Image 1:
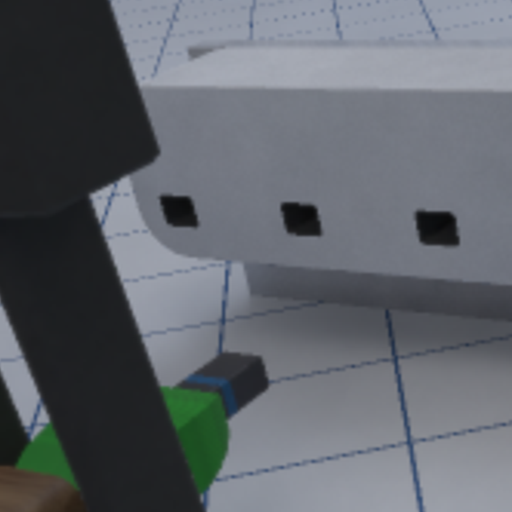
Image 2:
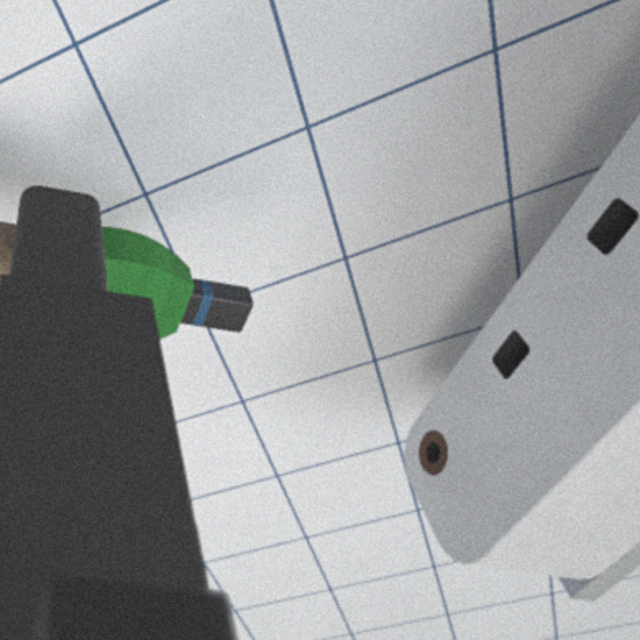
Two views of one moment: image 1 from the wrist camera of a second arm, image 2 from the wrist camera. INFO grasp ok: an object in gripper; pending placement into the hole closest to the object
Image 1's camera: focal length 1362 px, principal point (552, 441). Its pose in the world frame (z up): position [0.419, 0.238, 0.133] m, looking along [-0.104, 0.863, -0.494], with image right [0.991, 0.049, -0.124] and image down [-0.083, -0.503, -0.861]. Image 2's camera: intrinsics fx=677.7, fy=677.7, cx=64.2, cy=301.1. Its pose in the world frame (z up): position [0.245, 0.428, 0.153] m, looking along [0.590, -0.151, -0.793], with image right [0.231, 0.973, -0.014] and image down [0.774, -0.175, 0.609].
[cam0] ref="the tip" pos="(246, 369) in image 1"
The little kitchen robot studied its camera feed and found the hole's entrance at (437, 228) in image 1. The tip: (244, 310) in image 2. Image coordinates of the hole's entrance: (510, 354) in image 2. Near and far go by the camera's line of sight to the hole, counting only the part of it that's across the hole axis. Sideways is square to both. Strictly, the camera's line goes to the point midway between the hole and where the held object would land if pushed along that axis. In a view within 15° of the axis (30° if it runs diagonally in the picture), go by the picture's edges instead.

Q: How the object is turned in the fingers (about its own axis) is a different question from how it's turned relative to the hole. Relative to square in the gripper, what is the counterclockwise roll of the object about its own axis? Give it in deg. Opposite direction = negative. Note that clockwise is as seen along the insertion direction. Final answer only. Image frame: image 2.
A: -4
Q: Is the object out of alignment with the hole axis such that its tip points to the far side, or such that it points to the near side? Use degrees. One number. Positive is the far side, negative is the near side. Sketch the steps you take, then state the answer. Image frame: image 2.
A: If it were straight, the object would be seen about 69° from end-on
It's seen about 69° from end-on
Its tail end leans 69 - 69 = 0°
Final answer: 0
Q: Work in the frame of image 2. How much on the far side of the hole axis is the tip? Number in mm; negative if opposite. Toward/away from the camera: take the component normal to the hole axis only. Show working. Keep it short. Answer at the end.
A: Image 2: tip at (244, 310), hole at (510, 354)
Image 1: tip at (246, 369), hole at (437, 228)
Let g be the gap along the axis, d the offset away from image 2's camera, and s the offset downward in image 2
s ≈ -0.5 mm
In image 2 it looks 49.3 mm out along the axis: 0.77 g + 0.63 d = 49.3
In image 1 it looks 0.1 mm across the axis (down is positive): 1.0 d - 0.05 s = 0.1
Solving: g = 64.0 mm, d = 0.1 mm
Final answer: 0.1
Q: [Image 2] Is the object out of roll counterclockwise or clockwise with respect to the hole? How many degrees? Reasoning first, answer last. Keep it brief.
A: Across its tip, its midline runs from (238, 324) to (251, 295)
Matched to the hole, that would run from (238, 324) to (251, 295)
So it's rolled about 0°
Final answer: 0°
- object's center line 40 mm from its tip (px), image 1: (82, 490)
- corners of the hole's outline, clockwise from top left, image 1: (413, 210), (454, 212), (460, 247), (419, 244)
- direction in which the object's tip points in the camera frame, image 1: [0.45, -0.49, 0.75]
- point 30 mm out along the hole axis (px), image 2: (387, 335)
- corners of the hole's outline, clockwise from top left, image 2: (514, 327), (532, 349), (506, 381), (490, 359)
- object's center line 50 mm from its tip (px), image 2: (19, 274)
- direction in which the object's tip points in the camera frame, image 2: [0.98, 0.15, 0.10]
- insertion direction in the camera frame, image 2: [0.98, 0.15, 0.10]
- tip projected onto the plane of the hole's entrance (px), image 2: (510, 352)
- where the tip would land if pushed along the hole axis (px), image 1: (435, 230)
